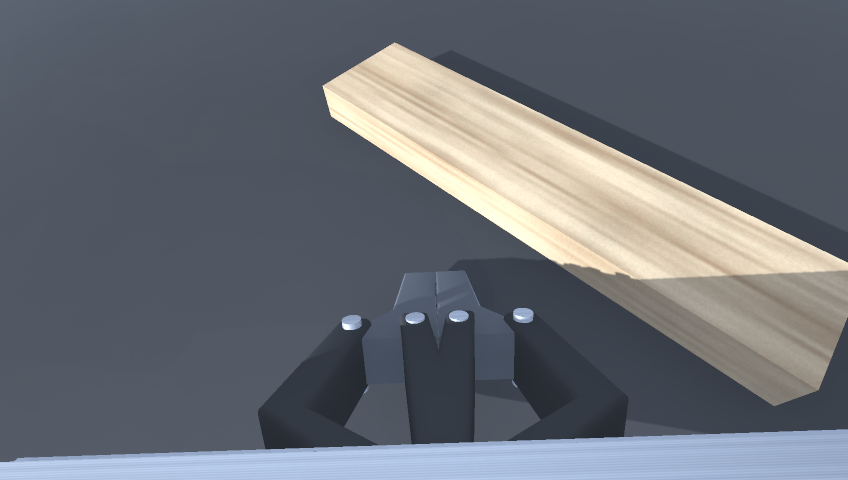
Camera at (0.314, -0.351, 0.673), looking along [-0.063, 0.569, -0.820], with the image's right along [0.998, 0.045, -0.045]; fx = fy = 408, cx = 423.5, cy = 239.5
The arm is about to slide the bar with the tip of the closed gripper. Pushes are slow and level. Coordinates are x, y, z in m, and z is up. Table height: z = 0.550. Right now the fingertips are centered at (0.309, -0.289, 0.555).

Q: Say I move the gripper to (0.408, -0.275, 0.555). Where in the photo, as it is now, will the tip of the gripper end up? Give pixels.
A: (738, 256)

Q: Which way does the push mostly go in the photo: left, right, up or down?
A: right

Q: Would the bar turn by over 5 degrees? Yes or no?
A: Yes
